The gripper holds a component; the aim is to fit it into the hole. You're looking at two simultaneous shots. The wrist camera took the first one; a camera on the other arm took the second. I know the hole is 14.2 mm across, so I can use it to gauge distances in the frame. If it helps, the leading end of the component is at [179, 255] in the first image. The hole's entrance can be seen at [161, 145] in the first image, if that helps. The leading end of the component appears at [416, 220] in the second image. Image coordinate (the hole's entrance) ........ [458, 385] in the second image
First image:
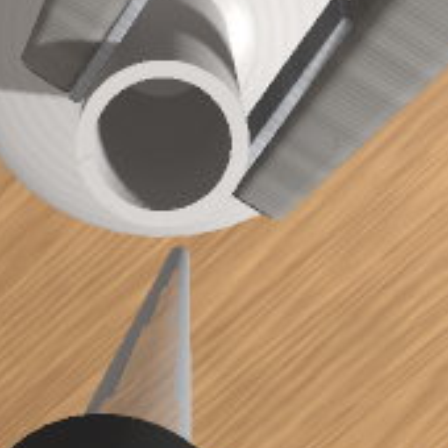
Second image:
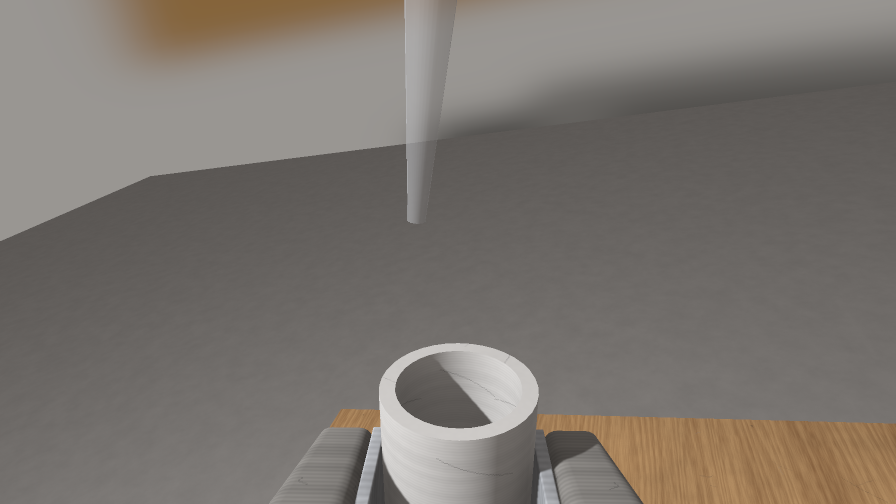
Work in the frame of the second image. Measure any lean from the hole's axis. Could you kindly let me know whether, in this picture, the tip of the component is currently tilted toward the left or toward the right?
The tip is tilted toward the left.

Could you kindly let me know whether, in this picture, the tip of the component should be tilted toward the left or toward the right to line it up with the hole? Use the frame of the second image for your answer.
The tip should be tilted toward the right.

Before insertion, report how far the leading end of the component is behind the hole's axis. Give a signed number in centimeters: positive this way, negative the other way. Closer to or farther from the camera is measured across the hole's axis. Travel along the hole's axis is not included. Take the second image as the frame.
0.42

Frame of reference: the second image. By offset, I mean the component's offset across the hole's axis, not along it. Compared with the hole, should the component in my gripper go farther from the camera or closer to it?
It should go closer to the camera.

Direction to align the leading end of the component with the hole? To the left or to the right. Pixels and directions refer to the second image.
Right

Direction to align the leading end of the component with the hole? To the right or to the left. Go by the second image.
Right
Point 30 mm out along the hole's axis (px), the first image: [160, 233]
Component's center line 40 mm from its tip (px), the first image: [136, 430]
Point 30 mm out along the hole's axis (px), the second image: [461, 114]
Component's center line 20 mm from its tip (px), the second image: [429, 18]
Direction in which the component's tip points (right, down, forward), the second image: [-0.08, 0.93, 0.37]
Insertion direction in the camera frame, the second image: [0.00, 0.92, 0.39]
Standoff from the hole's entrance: 1.81 cm
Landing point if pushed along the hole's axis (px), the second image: [419, 364]
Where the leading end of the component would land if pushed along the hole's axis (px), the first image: [178, 200]
